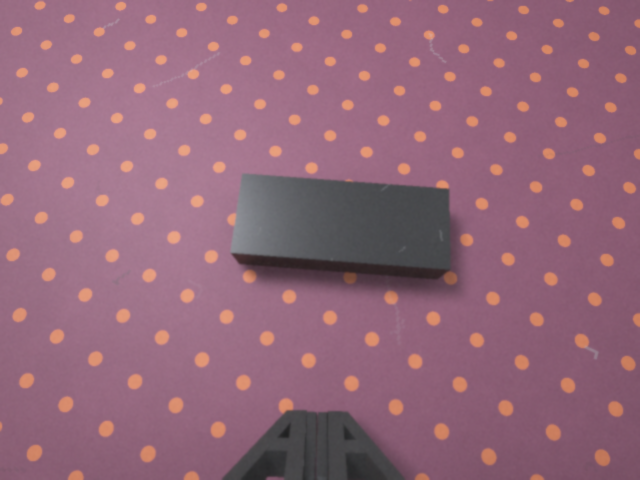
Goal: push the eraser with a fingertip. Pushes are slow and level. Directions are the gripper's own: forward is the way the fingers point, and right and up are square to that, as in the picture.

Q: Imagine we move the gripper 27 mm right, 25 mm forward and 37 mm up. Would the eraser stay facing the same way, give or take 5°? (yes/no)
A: no
